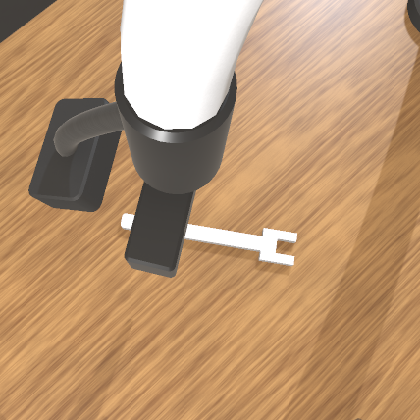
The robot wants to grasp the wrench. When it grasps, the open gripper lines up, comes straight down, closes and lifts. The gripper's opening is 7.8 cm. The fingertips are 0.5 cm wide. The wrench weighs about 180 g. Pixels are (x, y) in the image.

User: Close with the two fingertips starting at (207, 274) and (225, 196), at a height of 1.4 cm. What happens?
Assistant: The fingers miss it, and close on air.
